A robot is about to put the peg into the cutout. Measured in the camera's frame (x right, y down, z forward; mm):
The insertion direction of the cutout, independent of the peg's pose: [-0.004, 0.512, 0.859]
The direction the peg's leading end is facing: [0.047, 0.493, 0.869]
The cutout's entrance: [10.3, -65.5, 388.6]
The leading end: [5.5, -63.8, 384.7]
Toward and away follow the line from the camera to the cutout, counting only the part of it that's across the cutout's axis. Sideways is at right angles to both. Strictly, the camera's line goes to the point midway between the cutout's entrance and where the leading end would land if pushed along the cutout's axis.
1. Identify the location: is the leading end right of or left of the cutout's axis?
Left

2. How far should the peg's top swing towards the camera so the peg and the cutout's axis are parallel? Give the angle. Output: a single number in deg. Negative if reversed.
-1.4

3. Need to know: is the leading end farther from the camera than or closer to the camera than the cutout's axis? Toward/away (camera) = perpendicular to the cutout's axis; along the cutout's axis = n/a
Closer

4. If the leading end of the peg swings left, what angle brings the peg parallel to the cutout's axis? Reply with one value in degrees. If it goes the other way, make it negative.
2.9
